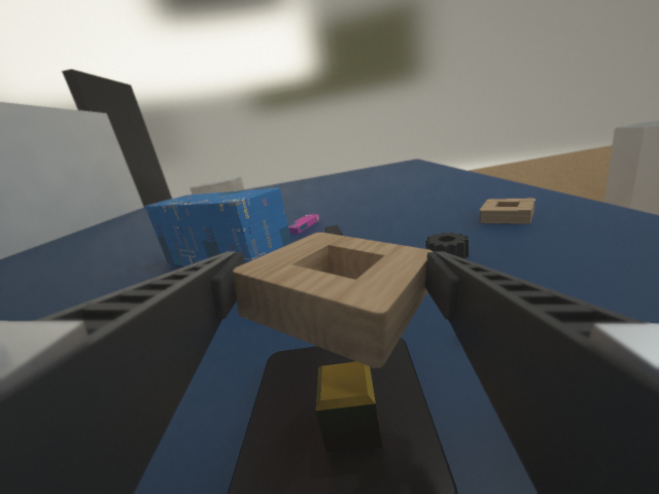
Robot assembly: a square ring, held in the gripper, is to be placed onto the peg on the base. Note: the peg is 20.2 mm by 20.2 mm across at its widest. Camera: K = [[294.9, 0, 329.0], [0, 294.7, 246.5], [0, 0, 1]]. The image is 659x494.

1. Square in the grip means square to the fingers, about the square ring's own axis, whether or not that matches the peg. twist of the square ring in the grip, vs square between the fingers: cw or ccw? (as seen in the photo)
cw
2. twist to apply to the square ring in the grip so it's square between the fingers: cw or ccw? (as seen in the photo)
ccw
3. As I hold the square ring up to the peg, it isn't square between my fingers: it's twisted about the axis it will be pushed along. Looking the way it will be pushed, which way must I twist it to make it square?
Counterclockwise
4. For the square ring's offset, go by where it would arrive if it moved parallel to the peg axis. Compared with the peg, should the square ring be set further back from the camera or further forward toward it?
Further back
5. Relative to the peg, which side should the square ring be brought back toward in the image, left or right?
Left
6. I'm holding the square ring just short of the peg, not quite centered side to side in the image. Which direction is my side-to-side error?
Rightward.
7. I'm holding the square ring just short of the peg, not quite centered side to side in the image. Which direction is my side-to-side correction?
Leftward.
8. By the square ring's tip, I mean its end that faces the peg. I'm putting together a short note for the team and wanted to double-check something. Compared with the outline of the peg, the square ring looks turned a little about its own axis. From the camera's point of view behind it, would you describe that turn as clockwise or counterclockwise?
Clockwise
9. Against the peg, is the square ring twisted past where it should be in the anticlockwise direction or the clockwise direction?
clockwise
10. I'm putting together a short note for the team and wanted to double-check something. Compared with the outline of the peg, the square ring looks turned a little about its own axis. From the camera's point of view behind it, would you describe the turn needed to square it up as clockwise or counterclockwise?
Counterclockwise
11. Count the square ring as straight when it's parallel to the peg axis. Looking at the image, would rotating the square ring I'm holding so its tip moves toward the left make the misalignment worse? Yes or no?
Yes
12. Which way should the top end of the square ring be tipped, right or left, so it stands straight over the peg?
It should be tipped left.
